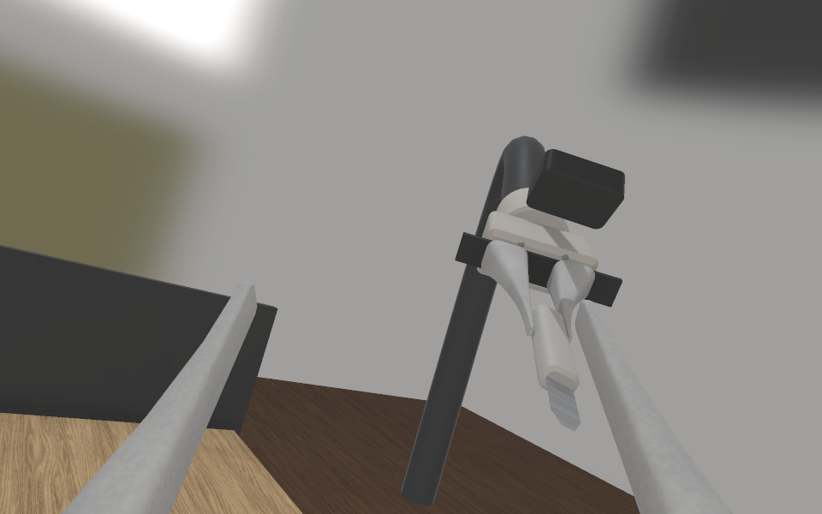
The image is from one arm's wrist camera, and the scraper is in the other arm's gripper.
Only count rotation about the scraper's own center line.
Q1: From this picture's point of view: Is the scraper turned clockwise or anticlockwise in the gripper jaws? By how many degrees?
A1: Clockwise, 13°
